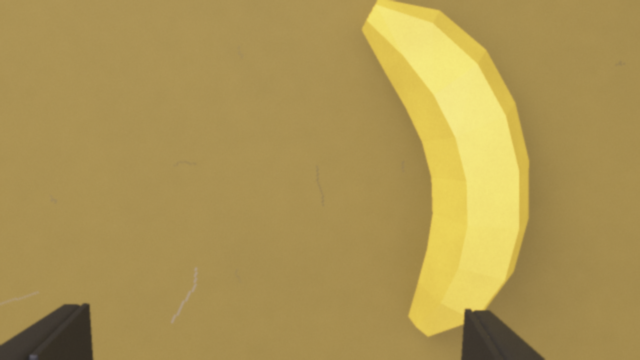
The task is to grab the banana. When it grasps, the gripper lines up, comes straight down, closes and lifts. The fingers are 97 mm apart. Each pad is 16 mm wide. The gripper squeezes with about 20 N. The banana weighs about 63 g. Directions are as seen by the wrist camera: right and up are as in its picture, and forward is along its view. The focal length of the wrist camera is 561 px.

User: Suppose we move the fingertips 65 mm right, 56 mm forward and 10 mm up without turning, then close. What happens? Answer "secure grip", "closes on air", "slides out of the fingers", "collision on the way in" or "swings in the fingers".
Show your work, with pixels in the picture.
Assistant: Open fingertips: (334, 263) and (602, 267)
Their height above the table: 6 mm
Way in: clear.
The fingers overlap it by 21 mm from their tips.
Width at the pads: 32 mm
Once gripped, the pads press on it head-on.
Weight: about 63 g
Center of mass: (461, 171), 34 mm horizontally from the middle of where it's gripped
The pads can hold that.
Answer: secure grip
